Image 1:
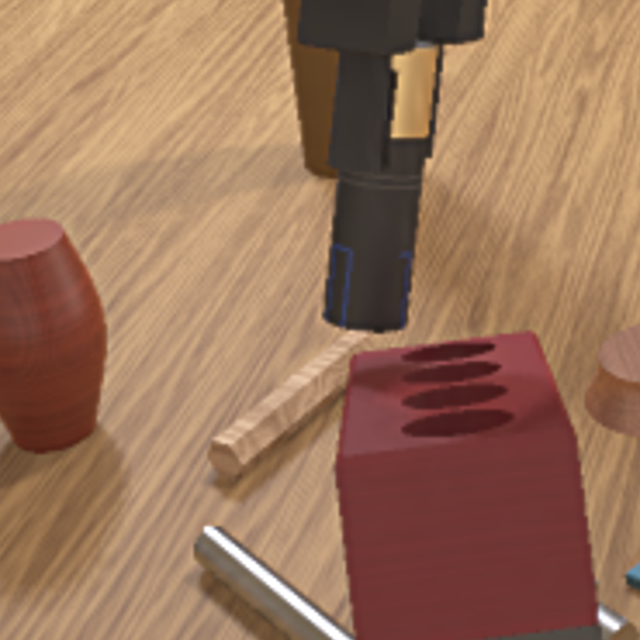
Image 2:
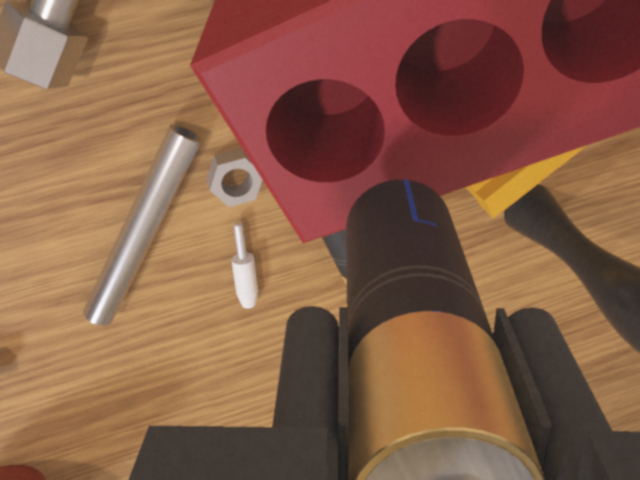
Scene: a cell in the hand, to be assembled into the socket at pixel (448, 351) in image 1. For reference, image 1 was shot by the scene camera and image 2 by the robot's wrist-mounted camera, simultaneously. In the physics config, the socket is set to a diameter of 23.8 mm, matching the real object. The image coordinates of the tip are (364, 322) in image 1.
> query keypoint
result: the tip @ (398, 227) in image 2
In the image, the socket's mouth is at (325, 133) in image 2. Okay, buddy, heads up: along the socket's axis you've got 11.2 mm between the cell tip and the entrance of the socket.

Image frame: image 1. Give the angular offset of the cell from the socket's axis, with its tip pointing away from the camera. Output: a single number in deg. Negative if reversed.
6
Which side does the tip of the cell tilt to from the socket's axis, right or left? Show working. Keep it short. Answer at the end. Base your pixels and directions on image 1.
Tip at (364, 322)
30 mm back along its center line: (377, 202)
If it were straight, that would be at (349, 200)
The difference has a component of 27.5 px right
At about 4.09 px/mm, that's 27.5 / 4.09 = 6.7 mm
Its back end leans asin(6.7 / 30) = 13° that way, so its tip points left
Answer: left
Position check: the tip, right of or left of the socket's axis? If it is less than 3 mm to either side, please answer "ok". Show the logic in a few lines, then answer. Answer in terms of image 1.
Tip at (364, 322), socket at (448, 351)
Gap along the axis ≈ 11.2 mm
Pushed straight in, it lands at (369, 367)
Its miss has a component of 80.3 px left
Scale that way ≈ 4.05 px/mm
Offset = 80.3 / 4.05 = 19.8 mm
Answer: left
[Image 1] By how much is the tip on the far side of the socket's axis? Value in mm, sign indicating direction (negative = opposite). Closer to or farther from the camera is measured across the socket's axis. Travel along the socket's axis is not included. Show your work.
Image 1: tip at (364, 322), socket at (448, 351)
Image 2: tip at (398, 227), socket at (325, 133)
Let g be the gap along the axis, d the offset away from image 1's camera, and s the offset to the right in image 1
s ≈ -19.8 mm
In image 1 it looks 9.7 mm out along the axis: 0.98 g + 0.18 d = 9.7
In image 2 it looks 15.2 mm across the axis (right is positive): -0.89 d - 0.46 s = 15.2
Solving: g = 11.2 mm, d = -6.8 mm
Answer: -6.8
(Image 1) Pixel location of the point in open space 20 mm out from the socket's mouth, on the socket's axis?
(439, 272)
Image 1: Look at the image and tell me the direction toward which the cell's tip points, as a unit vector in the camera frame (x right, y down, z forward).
[-0.11, 0.99, 0.06]
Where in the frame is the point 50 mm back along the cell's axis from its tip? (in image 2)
(426, 386)
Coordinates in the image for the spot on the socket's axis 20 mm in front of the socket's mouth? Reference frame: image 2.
(323, 193)
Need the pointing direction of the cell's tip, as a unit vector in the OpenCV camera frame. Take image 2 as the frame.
[0.03, -0.44, 0.90]
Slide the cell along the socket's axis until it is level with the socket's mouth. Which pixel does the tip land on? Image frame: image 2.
(394, 194)
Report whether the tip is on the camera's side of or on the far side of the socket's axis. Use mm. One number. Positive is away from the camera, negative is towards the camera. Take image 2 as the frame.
15.8
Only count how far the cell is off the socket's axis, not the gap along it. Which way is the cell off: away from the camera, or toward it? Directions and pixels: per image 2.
away
